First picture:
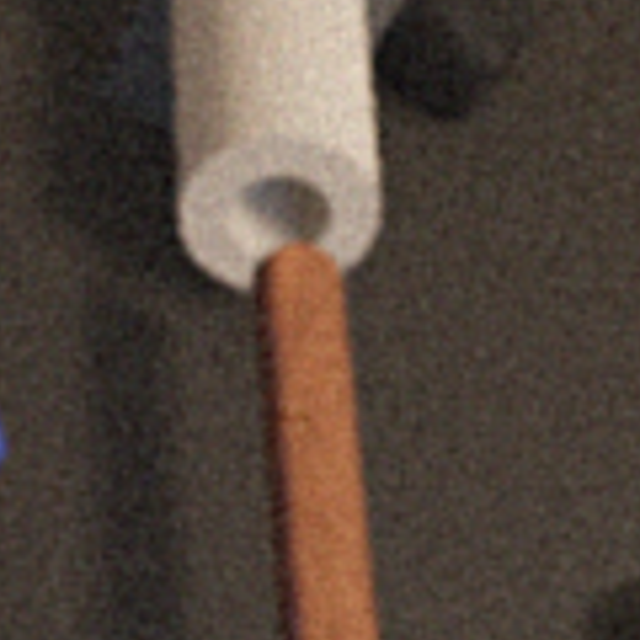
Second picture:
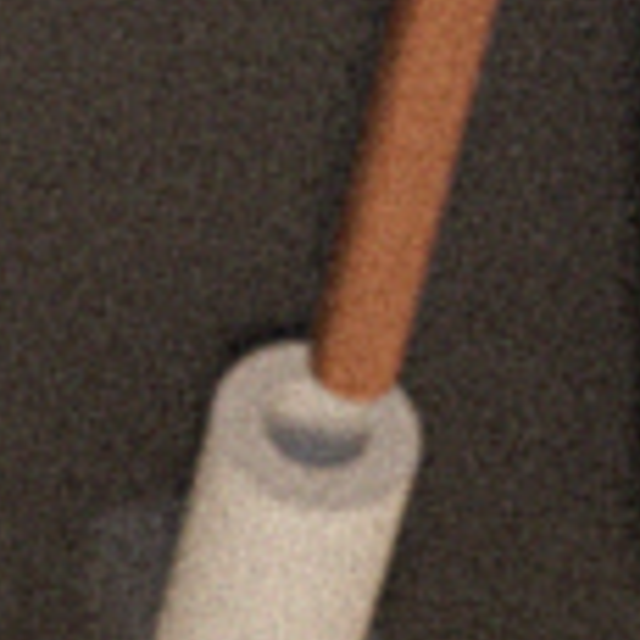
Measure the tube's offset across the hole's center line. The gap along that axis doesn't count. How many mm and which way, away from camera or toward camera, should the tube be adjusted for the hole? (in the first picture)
2.6 mm away from the camera.

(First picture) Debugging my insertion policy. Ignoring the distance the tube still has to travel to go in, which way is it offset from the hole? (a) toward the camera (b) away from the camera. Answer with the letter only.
a

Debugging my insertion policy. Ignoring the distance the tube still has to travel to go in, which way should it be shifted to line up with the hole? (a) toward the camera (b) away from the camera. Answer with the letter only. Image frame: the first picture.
b

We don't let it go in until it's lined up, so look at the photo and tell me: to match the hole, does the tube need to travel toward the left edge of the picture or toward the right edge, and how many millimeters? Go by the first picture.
Toward the left edge, 1.3 mm
